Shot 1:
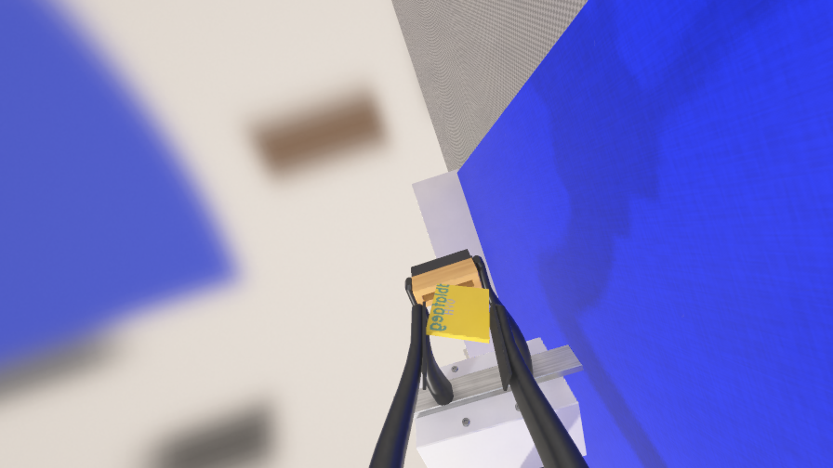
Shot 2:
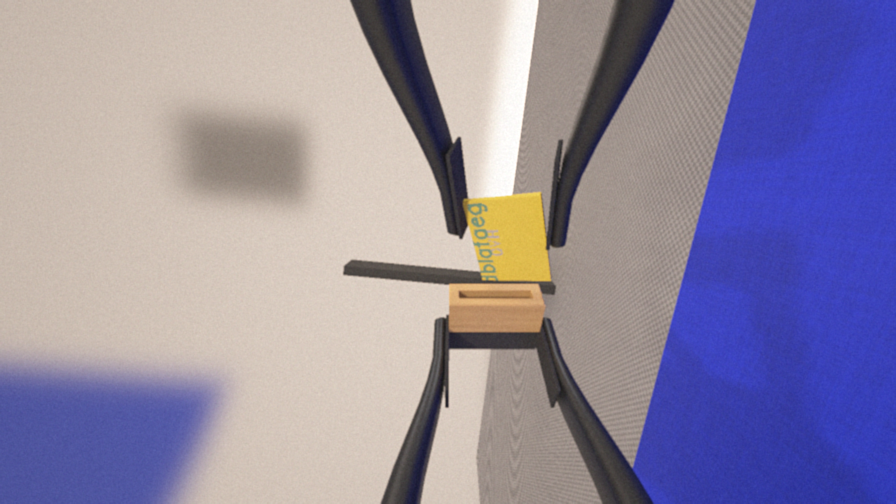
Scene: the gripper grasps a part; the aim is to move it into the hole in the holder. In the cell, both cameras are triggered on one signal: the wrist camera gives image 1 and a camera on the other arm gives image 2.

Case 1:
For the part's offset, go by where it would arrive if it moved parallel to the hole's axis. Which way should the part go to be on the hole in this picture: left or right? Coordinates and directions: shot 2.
left
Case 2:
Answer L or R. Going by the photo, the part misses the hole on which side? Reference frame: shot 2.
R
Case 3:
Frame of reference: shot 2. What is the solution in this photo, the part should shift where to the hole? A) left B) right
A
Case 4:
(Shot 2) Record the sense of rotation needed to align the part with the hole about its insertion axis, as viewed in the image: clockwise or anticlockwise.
anticlockwise
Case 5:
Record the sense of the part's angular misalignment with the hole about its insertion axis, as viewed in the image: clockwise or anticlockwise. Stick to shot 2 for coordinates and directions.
clockwise
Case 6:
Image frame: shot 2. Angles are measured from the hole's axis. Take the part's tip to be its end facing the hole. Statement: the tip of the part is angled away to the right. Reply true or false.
true
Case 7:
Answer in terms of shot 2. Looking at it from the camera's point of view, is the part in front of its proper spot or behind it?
behind
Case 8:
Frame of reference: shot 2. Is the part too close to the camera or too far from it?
Too far
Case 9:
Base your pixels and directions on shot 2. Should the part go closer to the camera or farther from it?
Closer
